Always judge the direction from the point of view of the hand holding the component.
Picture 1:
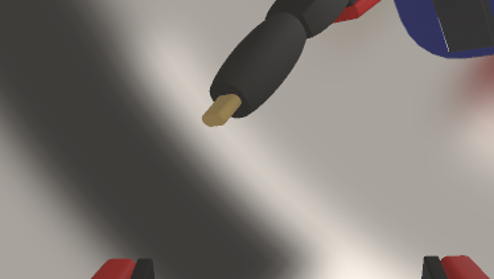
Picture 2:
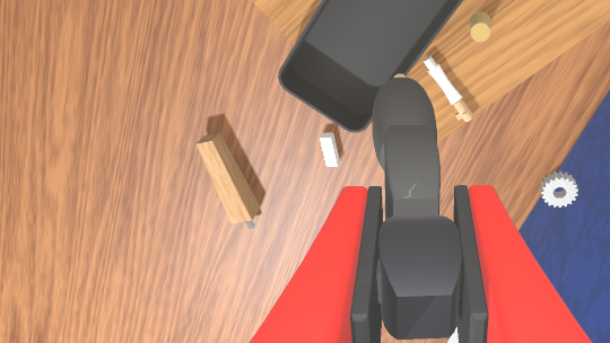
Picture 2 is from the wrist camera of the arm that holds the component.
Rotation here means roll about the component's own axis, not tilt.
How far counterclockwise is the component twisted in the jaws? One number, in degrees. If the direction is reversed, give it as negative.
-1.4
